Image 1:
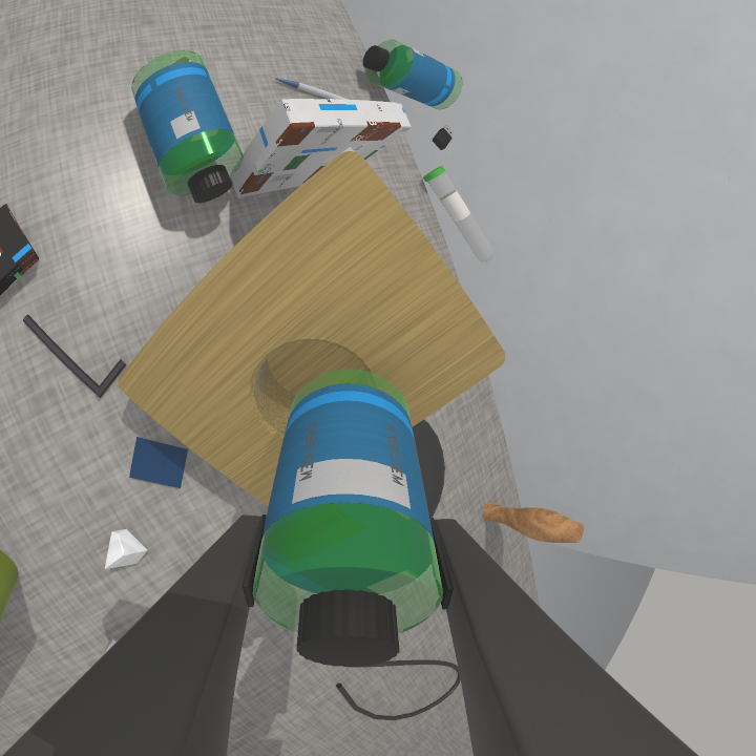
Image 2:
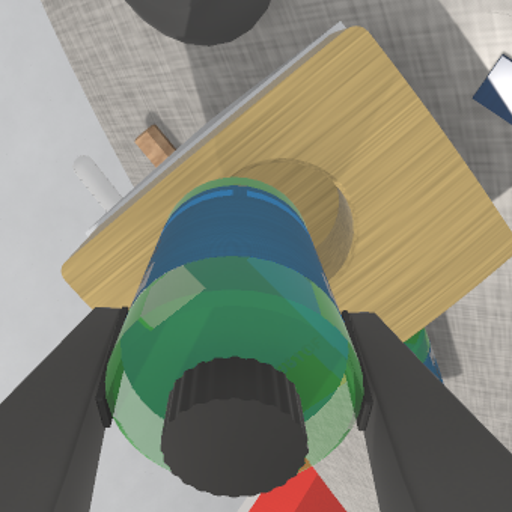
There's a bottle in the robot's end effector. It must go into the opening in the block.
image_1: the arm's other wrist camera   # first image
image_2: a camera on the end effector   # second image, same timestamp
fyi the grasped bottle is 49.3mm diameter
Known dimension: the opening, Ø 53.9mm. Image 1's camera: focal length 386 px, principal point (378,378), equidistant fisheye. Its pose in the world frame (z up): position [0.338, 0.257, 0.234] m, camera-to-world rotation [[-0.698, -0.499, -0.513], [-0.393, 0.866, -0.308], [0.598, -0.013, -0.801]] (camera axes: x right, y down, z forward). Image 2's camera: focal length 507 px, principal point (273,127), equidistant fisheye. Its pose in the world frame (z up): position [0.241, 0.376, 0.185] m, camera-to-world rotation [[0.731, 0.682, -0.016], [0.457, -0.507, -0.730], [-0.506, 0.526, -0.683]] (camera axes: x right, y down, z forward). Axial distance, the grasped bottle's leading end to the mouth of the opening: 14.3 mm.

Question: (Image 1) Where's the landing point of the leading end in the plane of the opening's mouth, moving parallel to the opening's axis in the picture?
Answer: (348,399)

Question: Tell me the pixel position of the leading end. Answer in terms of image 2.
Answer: (235,246)

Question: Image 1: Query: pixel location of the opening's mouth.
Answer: (312,398)

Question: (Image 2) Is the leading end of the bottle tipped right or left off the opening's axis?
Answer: Left

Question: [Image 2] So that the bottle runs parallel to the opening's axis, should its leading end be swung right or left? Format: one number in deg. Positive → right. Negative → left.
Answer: 3

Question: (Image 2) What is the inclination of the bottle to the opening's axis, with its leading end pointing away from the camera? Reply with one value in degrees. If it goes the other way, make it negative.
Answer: 0

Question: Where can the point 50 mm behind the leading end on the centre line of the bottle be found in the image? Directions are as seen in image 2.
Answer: (234,319)

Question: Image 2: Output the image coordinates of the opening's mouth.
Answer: (281,235)

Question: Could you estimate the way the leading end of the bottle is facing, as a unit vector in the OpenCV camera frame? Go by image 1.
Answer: [-0.05, -0.50, 0.86]

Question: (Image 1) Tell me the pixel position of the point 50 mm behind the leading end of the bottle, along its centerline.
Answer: (348,511)

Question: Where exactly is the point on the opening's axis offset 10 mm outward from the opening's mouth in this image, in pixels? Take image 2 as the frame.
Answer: (282,245)

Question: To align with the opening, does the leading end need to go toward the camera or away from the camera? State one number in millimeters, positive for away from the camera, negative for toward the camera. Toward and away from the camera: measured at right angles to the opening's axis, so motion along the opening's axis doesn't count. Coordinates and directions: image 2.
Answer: 1

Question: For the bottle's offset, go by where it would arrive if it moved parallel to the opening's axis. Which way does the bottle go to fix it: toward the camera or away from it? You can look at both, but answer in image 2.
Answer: Away from the camera, 1 mm.

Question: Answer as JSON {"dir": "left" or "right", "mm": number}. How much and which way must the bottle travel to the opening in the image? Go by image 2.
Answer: {"dir": "right", "mm": 16}

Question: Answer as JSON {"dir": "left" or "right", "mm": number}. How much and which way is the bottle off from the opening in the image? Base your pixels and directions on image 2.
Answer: {"dir": "left", "mm": 16}

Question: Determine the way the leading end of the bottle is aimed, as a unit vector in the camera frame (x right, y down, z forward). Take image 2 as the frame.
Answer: [-0.07, -0.14, 0.99]

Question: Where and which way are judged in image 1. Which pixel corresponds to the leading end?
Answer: (349,418)

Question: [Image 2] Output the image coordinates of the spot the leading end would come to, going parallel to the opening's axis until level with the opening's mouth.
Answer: (237,232)

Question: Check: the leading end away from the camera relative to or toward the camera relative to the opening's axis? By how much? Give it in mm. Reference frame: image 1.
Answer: 0 mm
